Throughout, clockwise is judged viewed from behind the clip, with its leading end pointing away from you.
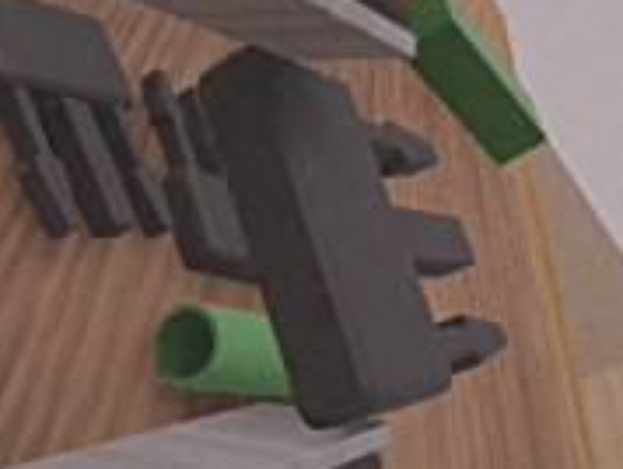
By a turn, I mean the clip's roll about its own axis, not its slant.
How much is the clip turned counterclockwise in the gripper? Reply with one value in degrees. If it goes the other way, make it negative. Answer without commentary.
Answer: +26
